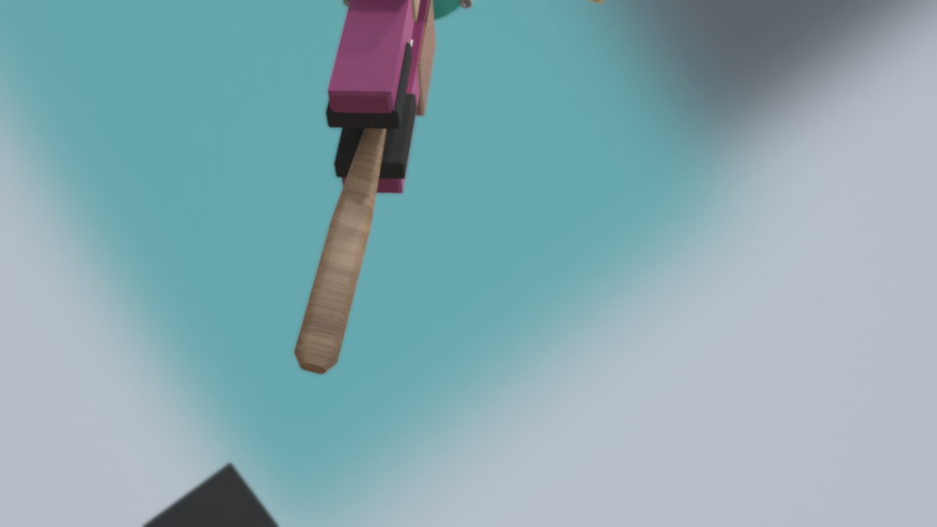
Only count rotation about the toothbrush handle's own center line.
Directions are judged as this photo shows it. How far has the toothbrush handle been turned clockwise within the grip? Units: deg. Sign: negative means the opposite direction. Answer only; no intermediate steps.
16
